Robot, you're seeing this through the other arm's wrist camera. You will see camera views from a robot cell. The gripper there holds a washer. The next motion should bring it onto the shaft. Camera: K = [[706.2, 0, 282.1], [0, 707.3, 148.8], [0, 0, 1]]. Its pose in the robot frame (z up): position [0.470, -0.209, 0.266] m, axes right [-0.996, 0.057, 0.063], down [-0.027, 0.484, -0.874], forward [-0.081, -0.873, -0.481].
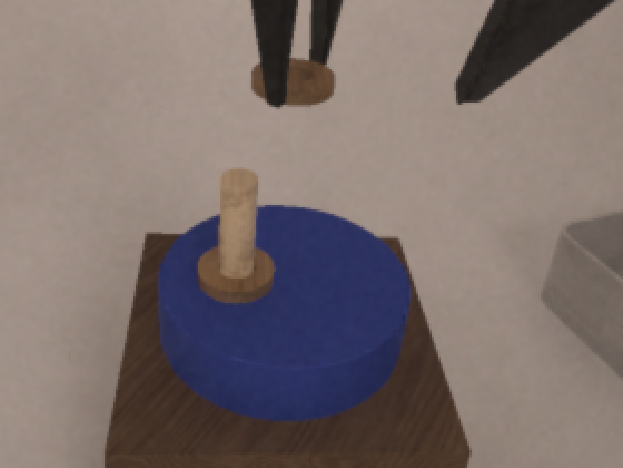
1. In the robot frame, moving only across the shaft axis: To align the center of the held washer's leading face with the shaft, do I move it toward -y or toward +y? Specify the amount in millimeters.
+y, 12.0 mm
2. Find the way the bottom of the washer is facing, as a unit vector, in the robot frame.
[0.00, 0.00, -1.00]
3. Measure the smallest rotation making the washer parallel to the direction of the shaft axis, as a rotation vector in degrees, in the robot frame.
[0, 0, 0]
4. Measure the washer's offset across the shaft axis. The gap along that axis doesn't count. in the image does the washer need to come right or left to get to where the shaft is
left
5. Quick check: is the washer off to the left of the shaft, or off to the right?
It's off to the right.
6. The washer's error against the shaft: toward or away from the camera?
Away
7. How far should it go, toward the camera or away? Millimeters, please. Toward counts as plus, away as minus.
+13.0 mm
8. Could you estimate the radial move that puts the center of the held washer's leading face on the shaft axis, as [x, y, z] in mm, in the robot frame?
[15.5, 12.0, 0.0]
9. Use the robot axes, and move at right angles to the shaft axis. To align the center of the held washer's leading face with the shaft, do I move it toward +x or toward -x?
+x
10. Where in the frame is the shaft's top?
(239, 177)
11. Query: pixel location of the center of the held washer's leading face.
(292, 88)
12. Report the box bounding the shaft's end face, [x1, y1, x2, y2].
[221, 168, 258, 187]
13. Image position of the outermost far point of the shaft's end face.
(240, 168)
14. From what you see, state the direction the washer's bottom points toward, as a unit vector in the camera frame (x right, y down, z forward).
[-0.06, 0.87, 0.48]
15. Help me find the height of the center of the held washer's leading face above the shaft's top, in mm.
25.4 mm
